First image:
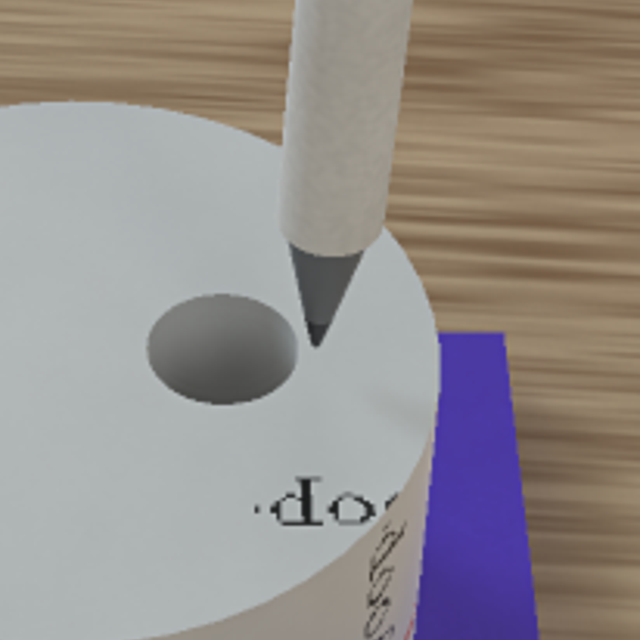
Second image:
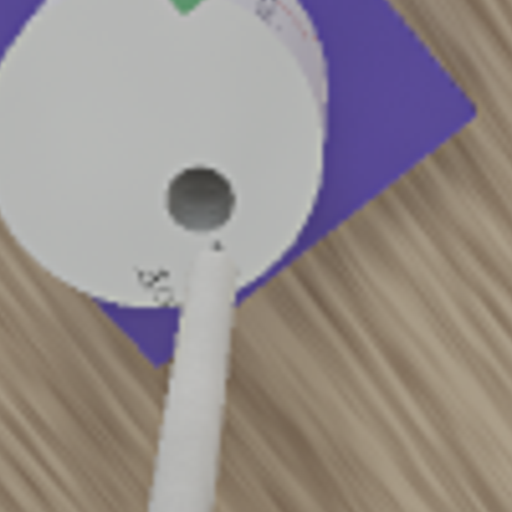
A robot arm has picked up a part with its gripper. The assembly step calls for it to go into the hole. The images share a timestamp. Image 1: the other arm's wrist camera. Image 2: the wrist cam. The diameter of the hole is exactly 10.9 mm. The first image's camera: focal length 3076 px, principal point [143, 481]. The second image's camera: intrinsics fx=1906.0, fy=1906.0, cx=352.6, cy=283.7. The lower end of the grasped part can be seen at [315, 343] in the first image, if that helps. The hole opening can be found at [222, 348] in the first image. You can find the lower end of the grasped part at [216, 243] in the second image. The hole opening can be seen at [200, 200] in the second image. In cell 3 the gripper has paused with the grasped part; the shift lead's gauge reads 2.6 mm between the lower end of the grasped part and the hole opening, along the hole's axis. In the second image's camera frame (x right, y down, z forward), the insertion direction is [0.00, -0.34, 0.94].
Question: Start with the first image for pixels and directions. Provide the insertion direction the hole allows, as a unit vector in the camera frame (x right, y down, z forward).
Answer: [0.00, 0.65, 0.76]
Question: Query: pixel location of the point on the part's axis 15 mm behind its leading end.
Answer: [332, 190]
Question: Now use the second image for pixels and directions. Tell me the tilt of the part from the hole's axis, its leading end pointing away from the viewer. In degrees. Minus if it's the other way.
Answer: -1
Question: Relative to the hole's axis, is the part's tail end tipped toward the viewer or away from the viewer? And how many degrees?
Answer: 1° away
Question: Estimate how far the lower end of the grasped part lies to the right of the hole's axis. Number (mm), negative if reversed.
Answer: 4
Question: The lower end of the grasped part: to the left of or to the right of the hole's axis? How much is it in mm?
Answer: 4 mm right
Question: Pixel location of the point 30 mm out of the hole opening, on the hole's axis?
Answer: [183, 264]
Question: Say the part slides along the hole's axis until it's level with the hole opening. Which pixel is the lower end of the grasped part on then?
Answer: [217, 237]
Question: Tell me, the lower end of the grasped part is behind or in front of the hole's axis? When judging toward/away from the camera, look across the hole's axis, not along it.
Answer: behind
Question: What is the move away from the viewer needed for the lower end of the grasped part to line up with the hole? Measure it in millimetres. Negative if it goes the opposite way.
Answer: -5
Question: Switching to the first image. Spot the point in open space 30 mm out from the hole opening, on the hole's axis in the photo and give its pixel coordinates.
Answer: [230, 30]
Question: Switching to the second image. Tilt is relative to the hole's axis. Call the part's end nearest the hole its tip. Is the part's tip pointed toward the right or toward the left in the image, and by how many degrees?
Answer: Toward the left, 2°
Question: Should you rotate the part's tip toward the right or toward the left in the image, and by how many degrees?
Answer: Toward the right, 2°
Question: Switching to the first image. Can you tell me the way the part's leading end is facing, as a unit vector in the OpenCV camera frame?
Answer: [-0.03, 0.65, 0.76]
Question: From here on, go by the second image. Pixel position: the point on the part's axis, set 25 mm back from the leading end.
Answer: [208, 303]
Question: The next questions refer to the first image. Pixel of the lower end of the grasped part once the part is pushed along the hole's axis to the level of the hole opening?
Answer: [314, 368]
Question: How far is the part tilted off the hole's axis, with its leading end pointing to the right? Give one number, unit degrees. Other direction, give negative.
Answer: -2
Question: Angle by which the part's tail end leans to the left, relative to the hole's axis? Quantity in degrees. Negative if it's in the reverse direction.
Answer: -2
